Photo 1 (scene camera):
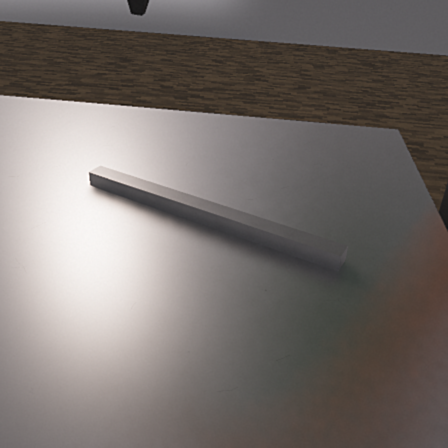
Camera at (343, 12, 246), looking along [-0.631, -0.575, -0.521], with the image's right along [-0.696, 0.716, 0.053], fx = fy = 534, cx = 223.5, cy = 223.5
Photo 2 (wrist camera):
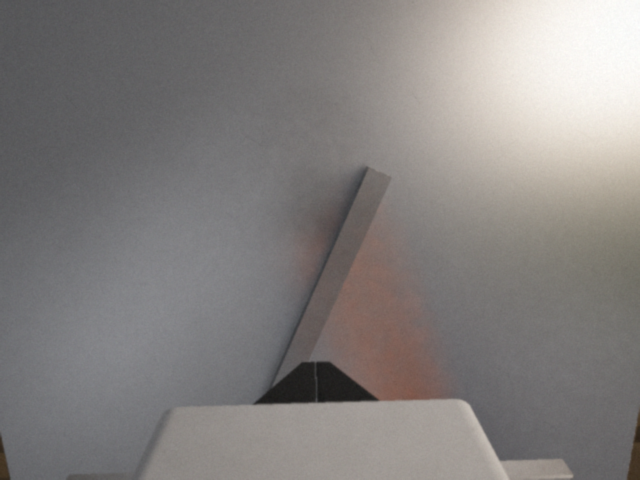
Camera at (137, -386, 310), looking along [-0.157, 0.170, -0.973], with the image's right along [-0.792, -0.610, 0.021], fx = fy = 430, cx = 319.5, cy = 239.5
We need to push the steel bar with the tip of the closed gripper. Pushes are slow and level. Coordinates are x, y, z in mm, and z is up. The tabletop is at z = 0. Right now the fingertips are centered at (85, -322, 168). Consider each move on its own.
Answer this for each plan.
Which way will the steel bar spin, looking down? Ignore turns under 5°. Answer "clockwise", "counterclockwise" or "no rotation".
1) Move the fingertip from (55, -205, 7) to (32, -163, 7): no rotation
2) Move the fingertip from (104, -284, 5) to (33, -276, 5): clockwise
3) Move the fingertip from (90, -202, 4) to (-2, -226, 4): counterclockwise
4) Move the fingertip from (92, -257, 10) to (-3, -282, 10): counterclockwise
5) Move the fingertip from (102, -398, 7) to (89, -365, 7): no rotation
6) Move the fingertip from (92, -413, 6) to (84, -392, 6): no rotation
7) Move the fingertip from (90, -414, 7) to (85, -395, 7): no rotation
